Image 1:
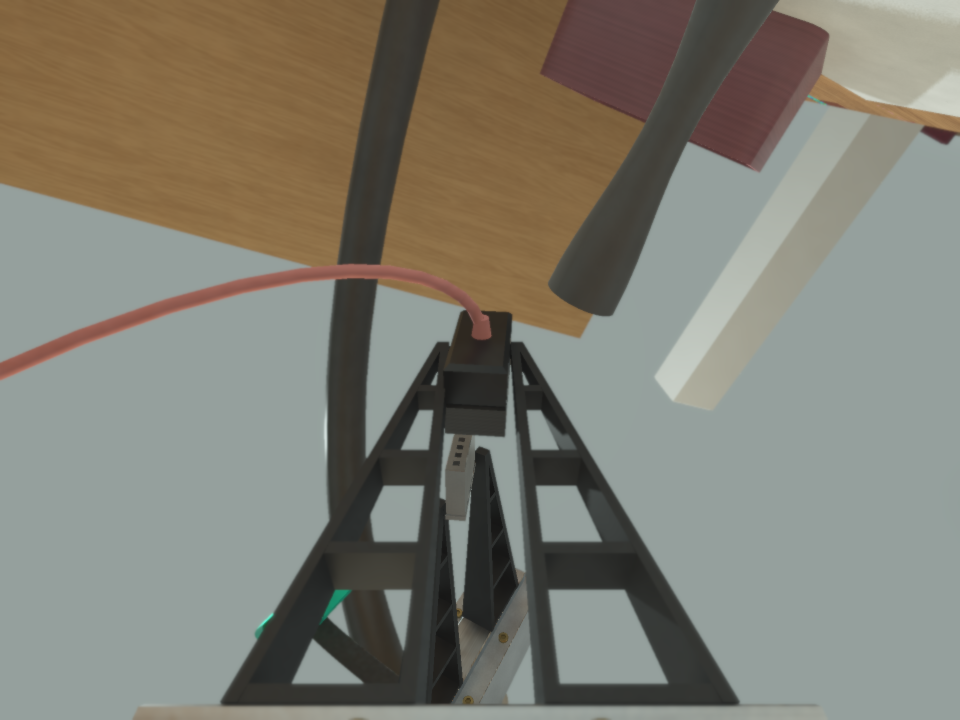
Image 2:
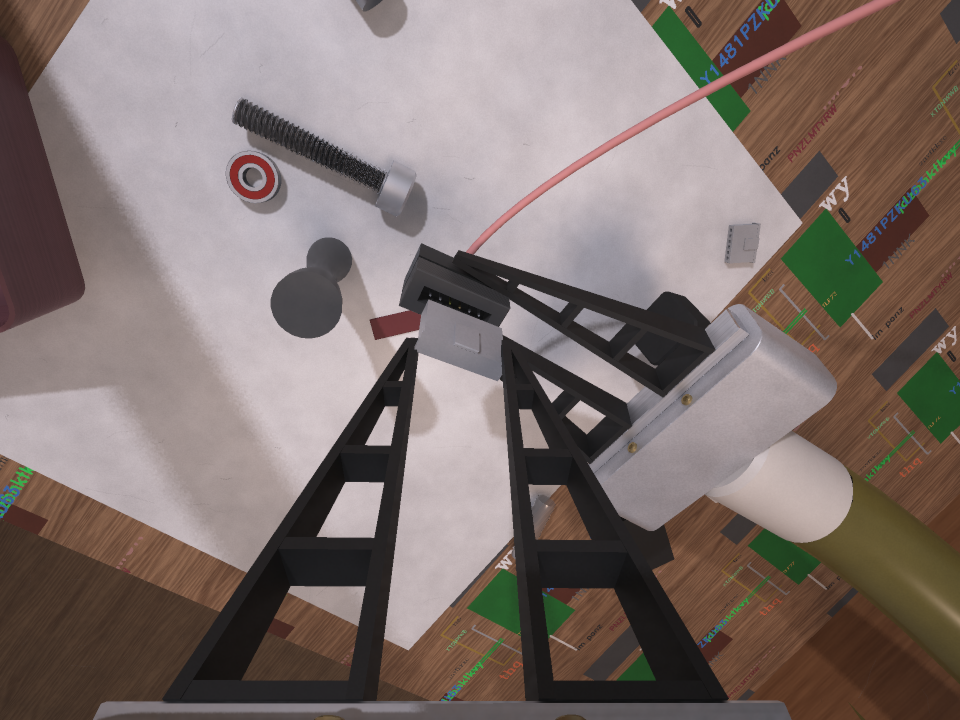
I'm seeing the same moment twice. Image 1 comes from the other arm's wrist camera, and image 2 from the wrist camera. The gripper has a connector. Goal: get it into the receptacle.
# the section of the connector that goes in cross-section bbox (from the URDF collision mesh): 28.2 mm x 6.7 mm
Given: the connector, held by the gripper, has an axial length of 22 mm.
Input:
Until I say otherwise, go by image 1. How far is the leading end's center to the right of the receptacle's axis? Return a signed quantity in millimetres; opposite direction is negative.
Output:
-6.8

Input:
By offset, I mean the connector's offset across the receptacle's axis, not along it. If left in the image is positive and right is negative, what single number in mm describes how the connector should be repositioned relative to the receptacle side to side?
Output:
-6.8 mm

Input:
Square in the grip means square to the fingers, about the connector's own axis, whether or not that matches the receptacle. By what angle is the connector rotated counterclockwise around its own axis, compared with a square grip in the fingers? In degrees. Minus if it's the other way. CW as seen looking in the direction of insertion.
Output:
-23

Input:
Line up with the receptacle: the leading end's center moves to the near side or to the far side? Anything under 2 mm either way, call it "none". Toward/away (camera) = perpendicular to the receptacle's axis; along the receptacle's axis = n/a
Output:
none

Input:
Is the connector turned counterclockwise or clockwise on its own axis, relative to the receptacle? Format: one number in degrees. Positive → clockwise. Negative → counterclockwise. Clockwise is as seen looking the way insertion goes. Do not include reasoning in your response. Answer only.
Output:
-1

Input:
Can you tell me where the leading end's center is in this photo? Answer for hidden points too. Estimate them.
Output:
(460, 443)

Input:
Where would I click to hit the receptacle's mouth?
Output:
(480, 399)

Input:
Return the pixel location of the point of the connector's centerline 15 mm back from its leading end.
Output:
(461, 475)

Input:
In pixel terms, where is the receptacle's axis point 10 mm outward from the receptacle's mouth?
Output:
(480, 423)

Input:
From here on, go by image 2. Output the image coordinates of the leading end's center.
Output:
(462, 321)

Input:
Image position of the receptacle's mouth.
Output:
(454, 307)

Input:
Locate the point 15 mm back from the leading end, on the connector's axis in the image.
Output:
(461, 345)

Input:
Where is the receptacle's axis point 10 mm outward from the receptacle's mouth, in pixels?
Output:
(454, 321)

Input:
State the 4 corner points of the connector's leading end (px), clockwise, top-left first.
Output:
(428, 298), (501, 327), (493, 341), (421, 314)

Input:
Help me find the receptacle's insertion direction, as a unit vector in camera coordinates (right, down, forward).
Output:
[-0.02, -0.60, 0.80]

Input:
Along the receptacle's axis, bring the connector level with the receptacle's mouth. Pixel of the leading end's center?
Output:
(462, 294)

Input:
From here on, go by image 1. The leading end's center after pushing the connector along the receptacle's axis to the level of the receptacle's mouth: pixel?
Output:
(460, 398)

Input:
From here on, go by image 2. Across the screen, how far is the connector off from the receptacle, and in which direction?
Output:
2.9 mm to the right
